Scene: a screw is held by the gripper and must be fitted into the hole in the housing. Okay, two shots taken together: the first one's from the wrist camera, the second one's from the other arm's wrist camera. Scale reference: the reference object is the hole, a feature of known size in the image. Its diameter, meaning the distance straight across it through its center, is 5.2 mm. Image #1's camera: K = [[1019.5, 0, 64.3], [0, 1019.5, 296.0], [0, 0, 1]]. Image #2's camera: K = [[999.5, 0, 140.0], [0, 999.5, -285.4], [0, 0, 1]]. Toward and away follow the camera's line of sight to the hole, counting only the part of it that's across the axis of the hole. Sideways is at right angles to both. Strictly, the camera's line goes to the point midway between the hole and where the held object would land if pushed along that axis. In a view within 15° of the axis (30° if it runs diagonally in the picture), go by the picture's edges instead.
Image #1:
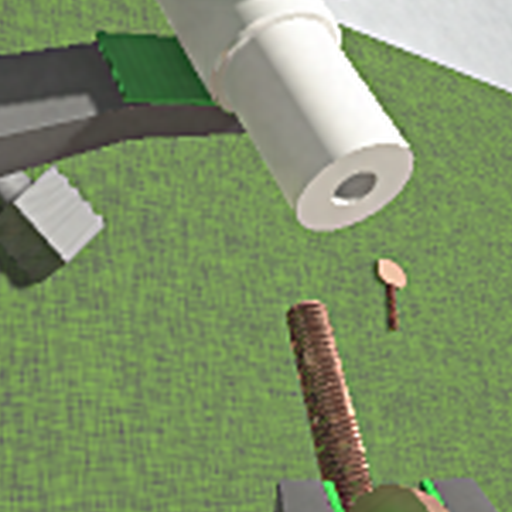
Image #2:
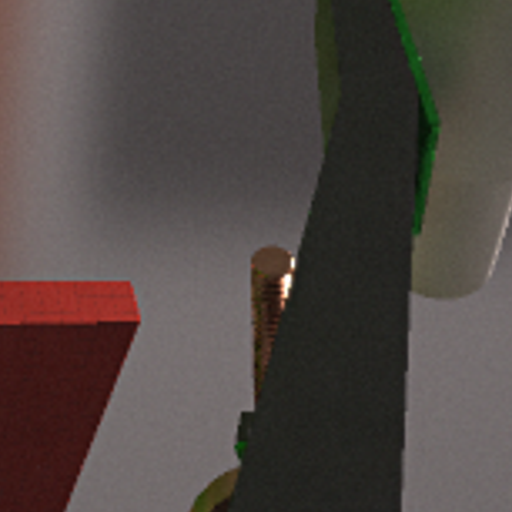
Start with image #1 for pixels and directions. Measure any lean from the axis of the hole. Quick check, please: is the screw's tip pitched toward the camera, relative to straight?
No
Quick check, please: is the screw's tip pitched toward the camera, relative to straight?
No
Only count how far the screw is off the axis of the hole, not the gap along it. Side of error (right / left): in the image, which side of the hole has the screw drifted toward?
Left
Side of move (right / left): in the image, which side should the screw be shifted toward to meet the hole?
Right
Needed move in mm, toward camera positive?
11.5 mm
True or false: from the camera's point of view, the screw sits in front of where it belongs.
False
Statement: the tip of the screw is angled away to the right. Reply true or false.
true
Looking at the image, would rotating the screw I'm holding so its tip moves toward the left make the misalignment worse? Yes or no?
No
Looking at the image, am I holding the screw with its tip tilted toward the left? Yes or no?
No
